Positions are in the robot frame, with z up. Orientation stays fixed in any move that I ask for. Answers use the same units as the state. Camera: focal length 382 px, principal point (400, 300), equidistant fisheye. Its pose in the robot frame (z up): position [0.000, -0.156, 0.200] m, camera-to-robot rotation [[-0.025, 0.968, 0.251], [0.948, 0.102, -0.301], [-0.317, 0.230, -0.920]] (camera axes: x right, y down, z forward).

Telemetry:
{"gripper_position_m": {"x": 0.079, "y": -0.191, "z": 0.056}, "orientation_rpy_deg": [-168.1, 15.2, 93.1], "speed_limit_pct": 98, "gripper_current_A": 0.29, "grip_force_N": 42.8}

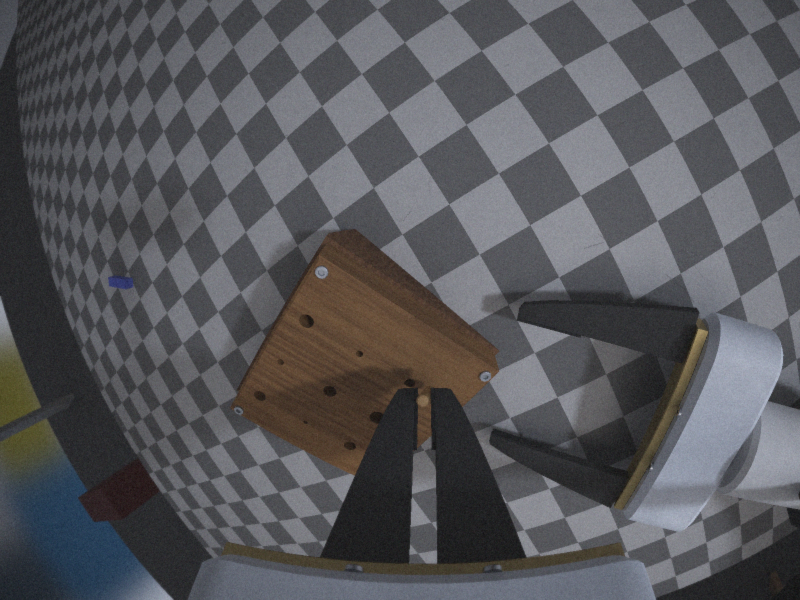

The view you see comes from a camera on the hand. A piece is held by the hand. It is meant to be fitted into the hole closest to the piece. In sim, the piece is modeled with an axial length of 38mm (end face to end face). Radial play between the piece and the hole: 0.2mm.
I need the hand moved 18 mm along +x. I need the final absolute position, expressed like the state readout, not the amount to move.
{"x": 0.097, "y": -0.191, "z": 0.056}

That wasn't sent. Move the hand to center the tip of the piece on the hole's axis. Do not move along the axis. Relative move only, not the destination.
{"x": 0.002, "y": -0.010, "z": 0.002}

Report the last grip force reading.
42.8 N
